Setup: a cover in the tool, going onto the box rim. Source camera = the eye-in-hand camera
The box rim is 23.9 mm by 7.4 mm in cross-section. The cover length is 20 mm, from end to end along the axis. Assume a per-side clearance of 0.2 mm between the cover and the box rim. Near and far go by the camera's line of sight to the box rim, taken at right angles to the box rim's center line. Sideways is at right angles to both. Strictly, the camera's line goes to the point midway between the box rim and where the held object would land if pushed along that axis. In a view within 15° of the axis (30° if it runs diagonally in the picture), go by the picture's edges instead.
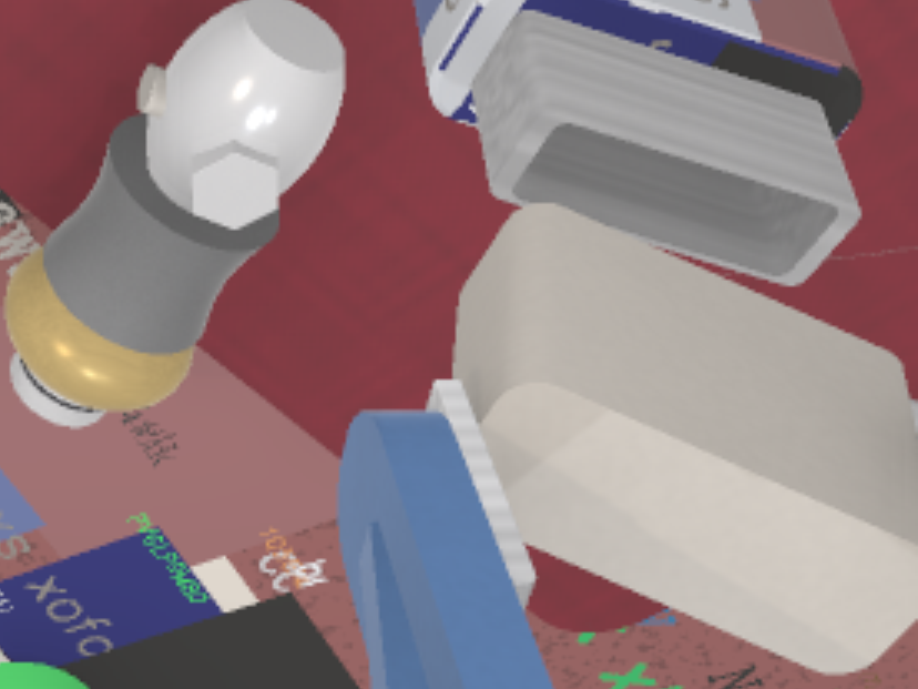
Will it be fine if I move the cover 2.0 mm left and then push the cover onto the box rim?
Not yet. That move goes the wrong way. Swing the cover's back end 5° right and 13° away from the camera, pivoting on its leading end. Move the cover 2.0 mm right. Then slide it straight on.

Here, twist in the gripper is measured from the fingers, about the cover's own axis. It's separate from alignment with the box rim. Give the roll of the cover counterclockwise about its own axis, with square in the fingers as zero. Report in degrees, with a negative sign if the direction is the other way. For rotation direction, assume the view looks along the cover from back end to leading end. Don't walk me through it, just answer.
-18

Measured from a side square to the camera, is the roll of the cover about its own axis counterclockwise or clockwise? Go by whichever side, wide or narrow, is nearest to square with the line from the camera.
Clockwise
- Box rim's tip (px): (675, 202)
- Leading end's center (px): (676, 337)
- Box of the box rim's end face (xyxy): [484, 108, 868, 289]
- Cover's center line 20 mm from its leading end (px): (689, 528)
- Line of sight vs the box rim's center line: 41°
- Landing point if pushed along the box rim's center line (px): (642, 208)
